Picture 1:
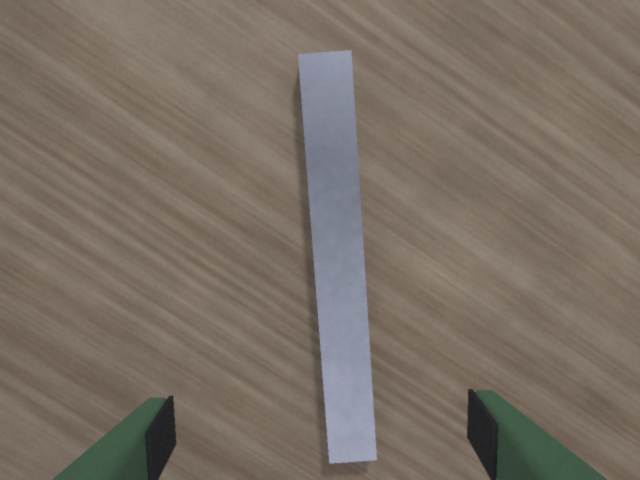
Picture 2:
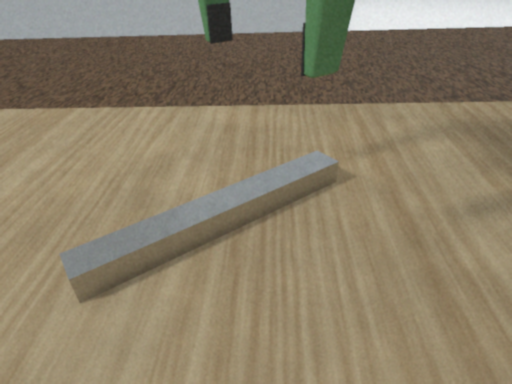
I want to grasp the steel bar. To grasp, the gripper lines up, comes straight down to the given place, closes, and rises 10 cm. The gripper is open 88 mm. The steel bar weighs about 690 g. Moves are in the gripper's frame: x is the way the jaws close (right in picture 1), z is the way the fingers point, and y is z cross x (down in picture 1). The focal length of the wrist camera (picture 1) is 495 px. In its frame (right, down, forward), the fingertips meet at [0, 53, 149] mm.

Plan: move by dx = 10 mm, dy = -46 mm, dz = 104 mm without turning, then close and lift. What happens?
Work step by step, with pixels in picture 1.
Open fingertips: [248, 228] and [426, 224]
Their height above the table: 6 mm
Way in: clear.
The fingers overlap it by 13 mm from their tips.
Width at the pads: 24 mm
Once gripped, the pads press on it head-on.
Weight: about 690 g
Center of mass: [338, 265], 19 mm horizontally from the middle of where it's gripped
The pads can hold that.
Answer: It's held firmly, and lifts cleanly.

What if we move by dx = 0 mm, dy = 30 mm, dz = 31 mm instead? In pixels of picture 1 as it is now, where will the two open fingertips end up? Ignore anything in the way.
[203, 453] and [440, 448]

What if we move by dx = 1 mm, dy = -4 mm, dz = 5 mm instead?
[182, 397] and [465, 391]
